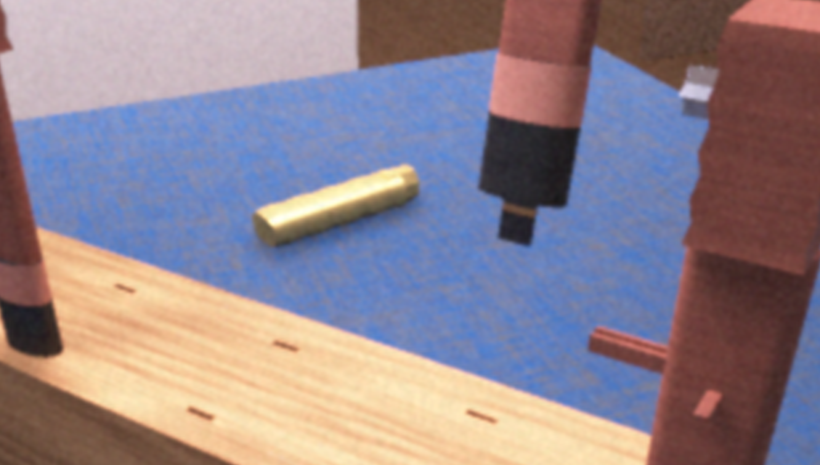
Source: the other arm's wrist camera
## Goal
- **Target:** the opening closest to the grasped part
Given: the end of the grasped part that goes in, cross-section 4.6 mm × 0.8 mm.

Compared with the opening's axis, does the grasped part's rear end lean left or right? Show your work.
Tip at (514, 242)
20 mm back along its center line: (539, 85)
If it were straight, that would be at (525, 93)
The difference has a component of 13.7 px right
At about 8.34 px/mm, that's 13.7 / 8.34 = 1.6 mm
Its rear end leans asin(1.6 / 20) = 5° that way, so its tip points left
Answer: right
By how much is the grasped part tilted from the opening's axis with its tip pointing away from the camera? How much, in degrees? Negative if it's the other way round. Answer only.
-11
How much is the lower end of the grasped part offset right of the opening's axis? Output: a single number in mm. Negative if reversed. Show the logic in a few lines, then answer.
Tip at (514, 242), opening at (481, 416)
Gap along the axis ≈ 29.3 mm
Pushed straight in, it lands at (500, 419)
Its miss has a component of 18.9 px right
Scale that way ≈ 6.81 px/mm
Offset = 18.9 / 6.81 = 2.8 mm
Answer: 2.8
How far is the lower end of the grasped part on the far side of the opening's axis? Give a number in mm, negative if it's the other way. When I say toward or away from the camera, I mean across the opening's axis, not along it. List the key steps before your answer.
Tip at (514, 242), opening at (481, 416)
Gap along the axis ≈ 29.3 mm
Pushed straight in, it lands at (500, 419)
Its miss has a component of 1.3 px towards the camera
Scale that way ≈ 4.09 px/mm
Offset = 1.3 / 4.09 = 0.3 mm
Answer: -0.3
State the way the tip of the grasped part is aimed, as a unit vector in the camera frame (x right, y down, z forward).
[-0.08, 0.90, 0.43]
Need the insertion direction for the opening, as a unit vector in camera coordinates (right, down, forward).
[0.03, 0.81, 0.58]
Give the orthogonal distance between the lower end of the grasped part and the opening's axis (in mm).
2.8
